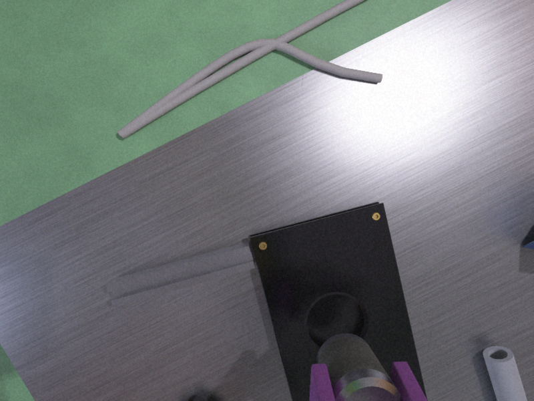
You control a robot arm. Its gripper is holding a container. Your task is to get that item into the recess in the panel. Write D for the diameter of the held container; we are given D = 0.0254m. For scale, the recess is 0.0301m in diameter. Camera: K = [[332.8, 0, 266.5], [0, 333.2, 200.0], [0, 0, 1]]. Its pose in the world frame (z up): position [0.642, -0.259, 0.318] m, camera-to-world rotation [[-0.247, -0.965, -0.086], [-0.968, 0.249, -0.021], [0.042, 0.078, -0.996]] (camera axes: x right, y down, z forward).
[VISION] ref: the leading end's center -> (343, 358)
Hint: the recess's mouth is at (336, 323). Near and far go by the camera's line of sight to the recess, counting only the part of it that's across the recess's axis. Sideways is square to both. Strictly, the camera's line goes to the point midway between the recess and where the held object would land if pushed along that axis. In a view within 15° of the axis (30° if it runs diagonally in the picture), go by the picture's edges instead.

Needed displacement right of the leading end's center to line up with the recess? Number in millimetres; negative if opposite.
4.5

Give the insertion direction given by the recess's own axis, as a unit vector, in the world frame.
[0.00, 0.00, -1.00]

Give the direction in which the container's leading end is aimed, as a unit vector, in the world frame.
[0.00, -0.01, -1.00]

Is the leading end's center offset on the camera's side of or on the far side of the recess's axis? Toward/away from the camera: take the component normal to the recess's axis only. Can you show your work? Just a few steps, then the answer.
Leading end at (343, 358), recess at (336, 323)
Gap along the axis ≈ 19.9 mm
Pushed straight in, it lands at (333, 336)
Its miss has a component of 10.1 px away from the camera
Scale that way ≈ 1.87 px/mm
Offset = 10.1 / 1.87 = 5.4 mm
Answer: far side

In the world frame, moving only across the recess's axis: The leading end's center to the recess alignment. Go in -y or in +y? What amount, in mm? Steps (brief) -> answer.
Move right ≈ 4.5 mm, along [0.23, -0.97, 0.00]
Move away from the camera ≈ -5.4 mm, along [-0.97, -0.23, 0.00]
y: 4.5 × -0.97 + -5.4 × -0.23 = -3.1 mm
Answer: -y, 3.1 mm

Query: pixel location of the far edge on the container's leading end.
(354, 377)

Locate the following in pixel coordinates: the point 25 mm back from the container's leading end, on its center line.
(360, 394)

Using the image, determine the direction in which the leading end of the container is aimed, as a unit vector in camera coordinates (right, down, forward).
[-0.03, -0.08, 1.00]

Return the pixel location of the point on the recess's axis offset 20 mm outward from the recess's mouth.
(347, 343)

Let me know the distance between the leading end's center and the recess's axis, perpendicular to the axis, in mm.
7.1 mm

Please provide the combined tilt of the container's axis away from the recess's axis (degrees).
1 deg
